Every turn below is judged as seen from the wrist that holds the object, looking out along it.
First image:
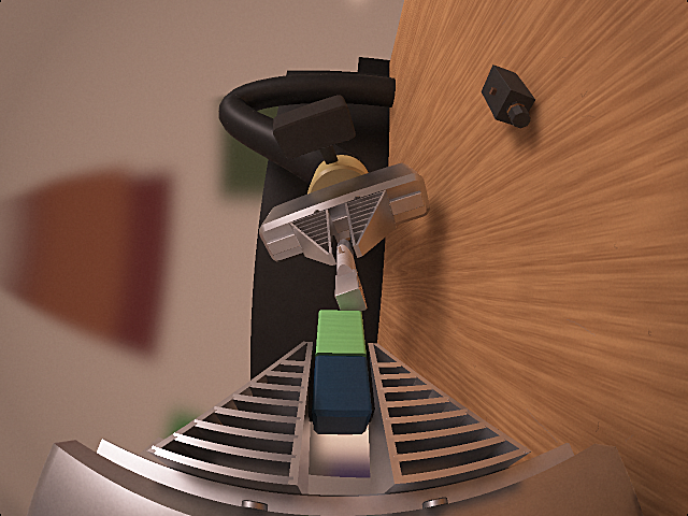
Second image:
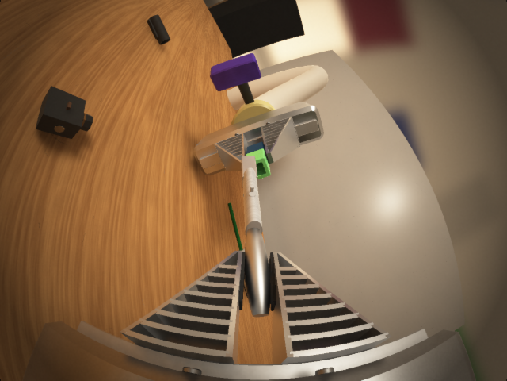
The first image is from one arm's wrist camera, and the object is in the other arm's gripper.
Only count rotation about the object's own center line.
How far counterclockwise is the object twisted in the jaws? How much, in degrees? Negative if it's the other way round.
-1
